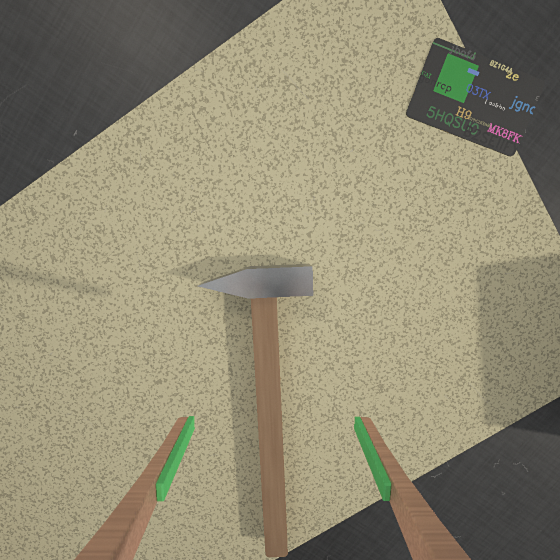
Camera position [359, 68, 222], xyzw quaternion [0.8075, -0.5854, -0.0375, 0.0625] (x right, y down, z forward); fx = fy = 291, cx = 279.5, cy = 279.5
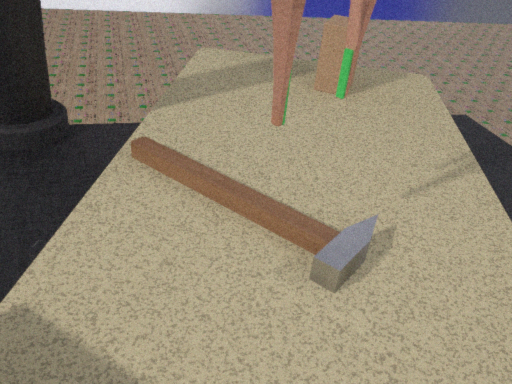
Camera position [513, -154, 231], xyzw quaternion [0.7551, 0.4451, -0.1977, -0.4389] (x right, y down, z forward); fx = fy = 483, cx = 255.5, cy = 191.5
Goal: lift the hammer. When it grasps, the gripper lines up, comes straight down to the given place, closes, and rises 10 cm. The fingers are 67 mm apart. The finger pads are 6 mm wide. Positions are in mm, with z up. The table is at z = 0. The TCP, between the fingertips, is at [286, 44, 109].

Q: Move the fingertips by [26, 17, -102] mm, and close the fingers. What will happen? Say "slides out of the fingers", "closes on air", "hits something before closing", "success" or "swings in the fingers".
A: success

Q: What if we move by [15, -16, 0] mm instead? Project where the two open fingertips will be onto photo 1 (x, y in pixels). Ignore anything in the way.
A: [241, 400] and [401, 401]

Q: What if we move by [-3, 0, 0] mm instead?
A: [192, 429] and [351, 429]
